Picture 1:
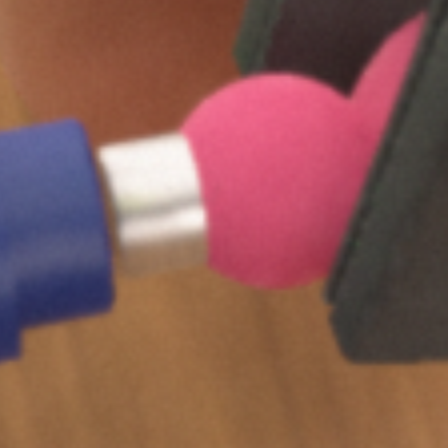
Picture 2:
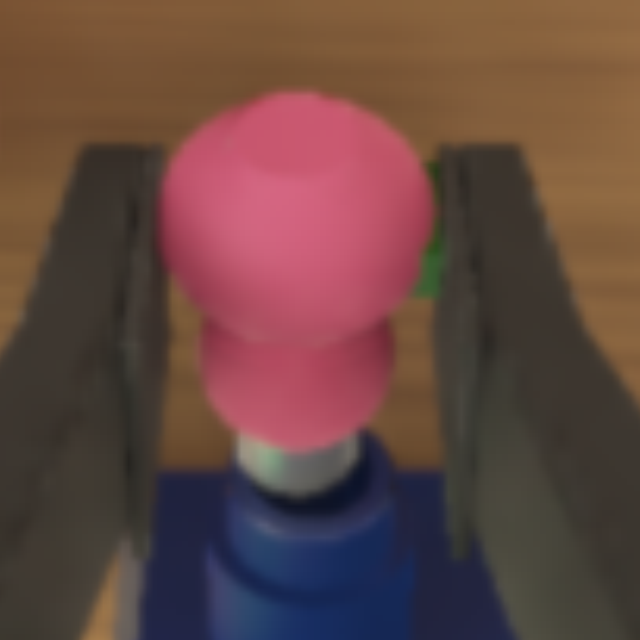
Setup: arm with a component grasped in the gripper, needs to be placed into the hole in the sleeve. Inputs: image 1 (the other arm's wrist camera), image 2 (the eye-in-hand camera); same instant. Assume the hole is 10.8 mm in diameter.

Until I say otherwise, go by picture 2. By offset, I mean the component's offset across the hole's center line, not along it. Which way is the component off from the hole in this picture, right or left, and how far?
Left, 1 mm
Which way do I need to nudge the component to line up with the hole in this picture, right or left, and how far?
Right, 1 mm
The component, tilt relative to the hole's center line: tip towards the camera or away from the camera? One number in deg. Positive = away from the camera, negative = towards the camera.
1
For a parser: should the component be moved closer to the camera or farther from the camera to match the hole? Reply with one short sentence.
It should be moved closer to the camera.
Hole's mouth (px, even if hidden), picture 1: (95, 214)
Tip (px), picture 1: (109, 214)
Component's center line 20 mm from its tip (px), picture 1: (365, 164)
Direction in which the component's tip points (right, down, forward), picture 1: [-0.95, 0.18, -0.25]
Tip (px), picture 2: (296, 449)
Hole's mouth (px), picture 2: (311, 471)
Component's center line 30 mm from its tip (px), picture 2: (296, 205)
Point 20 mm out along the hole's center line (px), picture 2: (312, 315)
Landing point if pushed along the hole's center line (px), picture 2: (296, 457)
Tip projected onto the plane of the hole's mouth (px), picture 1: (93, 217)
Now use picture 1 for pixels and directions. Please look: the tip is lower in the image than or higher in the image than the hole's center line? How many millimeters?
0 mm
